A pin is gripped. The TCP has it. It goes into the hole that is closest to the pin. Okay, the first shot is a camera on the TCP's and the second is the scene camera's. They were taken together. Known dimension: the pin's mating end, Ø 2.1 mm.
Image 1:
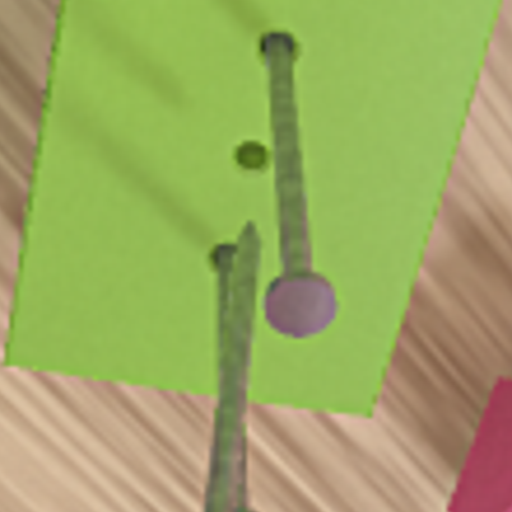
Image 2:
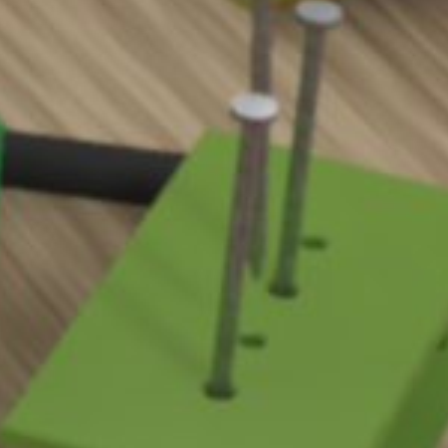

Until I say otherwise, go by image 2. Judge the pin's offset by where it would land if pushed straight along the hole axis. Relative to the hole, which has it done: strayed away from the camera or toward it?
toward
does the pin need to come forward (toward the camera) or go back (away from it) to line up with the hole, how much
back, 1.0 mm
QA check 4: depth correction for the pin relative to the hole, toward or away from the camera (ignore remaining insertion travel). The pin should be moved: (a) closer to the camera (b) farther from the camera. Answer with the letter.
b
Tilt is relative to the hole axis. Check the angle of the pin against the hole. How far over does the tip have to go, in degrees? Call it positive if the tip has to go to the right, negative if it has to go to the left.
-5°
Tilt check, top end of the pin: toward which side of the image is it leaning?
Left
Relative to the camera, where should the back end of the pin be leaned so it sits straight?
Toward the camera
